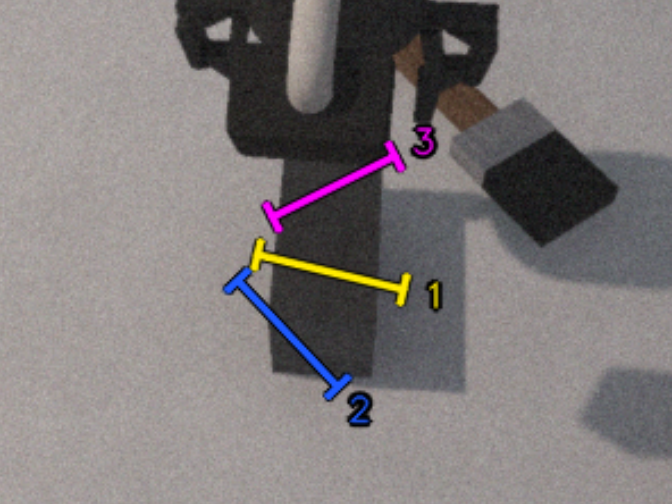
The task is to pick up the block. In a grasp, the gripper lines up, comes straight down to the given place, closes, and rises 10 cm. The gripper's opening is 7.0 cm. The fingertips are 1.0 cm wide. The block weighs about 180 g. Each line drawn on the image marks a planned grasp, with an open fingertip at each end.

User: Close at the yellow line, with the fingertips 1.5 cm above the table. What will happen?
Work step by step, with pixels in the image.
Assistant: Open fingertips: (257, 254) and (403, 289)
Way in: clear.
The fingers overlap it by 3.3 cm from their tips.
Width at the pads: 4.7 cm
Once gripped, the pads press on it about 10° from head-on.
Weight: about 180 g
Center of mass: (328, 259), 0.2 cm horizontally from the middle of where it's gripped
The pads can hold that.
Answer: It's held firmly, and lifts cleanly.
